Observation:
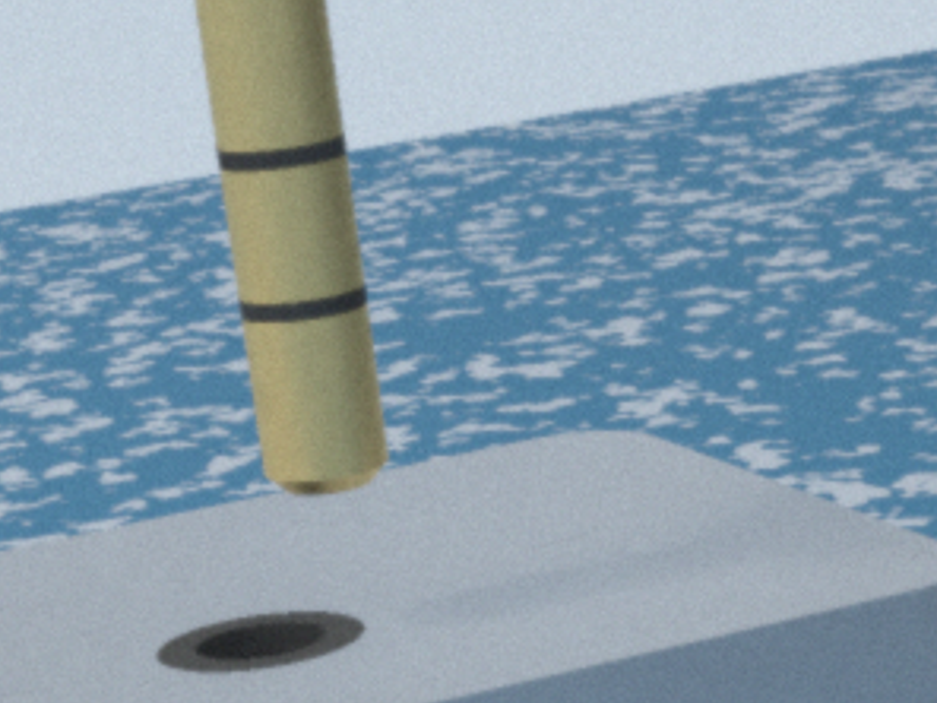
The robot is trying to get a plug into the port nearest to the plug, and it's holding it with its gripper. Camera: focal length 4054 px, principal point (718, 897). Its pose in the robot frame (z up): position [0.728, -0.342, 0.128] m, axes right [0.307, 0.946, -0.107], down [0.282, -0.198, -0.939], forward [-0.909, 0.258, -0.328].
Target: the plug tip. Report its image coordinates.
(329, 484)

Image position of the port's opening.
(261, 641)

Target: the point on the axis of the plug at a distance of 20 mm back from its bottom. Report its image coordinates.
(272, 88)

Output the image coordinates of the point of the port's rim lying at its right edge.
(327, 632)

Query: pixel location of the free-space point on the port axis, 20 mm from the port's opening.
(203, 256)

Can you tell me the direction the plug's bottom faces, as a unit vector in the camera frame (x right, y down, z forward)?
[0.11, 0.94, 0.33]

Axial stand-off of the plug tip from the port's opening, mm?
7.8 mm

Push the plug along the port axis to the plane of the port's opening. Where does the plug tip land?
(350, 632)

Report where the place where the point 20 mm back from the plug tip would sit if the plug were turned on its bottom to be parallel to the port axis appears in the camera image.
(272, 88)

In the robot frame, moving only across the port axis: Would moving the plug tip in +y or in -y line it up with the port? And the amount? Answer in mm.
-y, 4.4 mm

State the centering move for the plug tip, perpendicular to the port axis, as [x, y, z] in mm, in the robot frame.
[-1.5, -4.4, 0.0]

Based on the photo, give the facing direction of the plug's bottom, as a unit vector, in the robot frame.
[0.00, 0.00, -1.00]

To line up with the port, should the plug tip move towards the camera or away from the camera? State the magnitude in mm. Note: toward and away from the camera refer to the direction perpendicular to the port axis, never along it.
away, 0.7 mm
